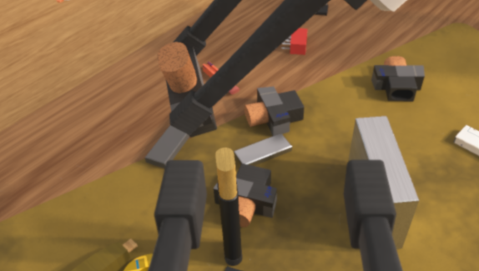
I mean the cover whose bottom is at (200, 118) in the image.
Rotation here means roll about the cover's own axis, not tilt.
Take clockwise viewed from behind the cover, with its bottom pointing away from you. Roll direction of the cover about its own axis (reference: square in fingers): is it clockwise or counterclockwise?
Counterclockwise
